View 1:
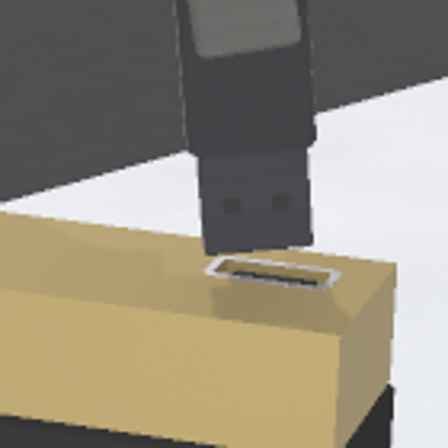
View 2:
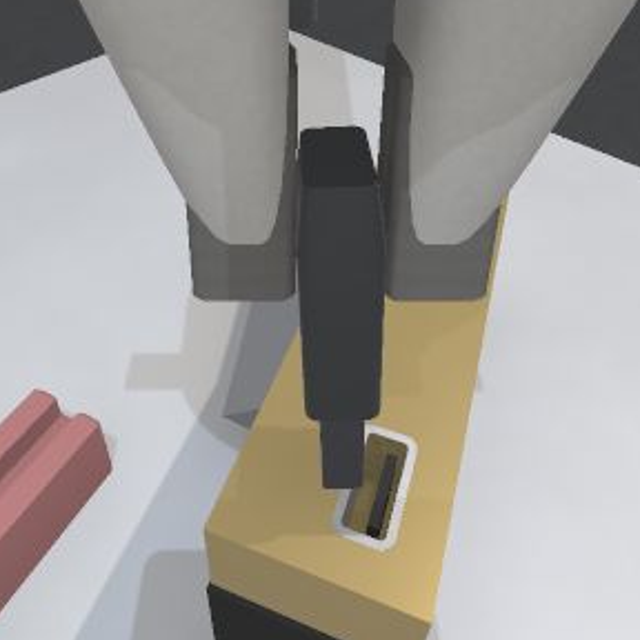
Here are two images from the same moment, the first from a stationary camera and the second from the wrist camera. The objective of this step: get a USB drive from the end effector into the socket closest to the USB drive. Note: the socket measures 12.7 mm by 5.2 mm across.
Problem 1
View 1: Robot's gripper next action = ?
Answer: Tilt the USB drive's upper end 6° to the right and 4° away from the viewer, pivoting on its lower end. Twist it 21° clockwise, as seen from its upper end. Move the USB drive 1.8 mm to the right and 4.8 mm away from the viewer. Then push it straight in.
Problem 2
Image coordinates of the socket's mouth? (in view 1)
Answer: (272, 272)
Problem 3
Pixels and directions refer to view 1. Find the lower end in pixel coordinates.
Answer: (257, 244)
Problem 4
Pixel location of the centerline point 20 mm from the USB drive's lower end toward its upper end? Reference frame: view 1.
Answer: (245, 72)
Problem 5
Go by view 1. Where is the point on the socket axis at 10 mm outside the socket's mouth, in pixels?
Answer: (276, 188)
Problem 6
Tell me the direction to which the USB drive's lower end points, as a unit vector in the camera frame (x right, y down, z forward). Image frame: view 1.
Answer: [0.04, 0.94, 0.34]
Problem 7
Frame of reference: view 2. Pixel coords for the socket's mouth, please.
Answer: (376, 483)
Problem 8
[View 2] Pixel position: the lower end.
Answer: (339, 443)
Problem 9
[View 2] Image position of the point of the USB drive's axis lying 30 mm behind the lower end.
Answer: (337, 235)
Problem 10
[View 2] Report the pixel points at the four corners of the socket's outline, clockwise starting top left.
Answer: (369, 431), (409, 445), (384, 542), (339, 525)
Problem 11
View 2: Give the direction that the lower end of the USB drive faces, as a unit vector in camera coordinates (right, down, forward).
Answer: [0.05, 0.85, 0.52]
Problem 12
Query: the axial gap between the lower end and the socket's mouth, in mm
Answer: 4.8 mm
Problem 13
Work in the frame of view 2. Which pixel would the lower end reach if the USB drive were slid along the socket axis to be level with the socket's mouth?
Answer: (337, 465)
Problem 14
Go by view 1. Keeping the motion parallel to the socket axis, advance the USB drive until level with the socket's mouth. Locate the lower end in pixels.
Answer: (256, 285)
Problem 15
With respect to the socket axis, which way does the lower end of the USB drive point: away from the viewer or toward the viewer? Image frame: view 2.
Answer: Toward
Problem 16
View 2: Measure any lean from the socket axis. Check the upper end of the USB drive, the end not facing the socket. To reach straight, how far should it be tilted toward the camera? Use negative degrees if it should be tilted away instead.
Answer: 6°
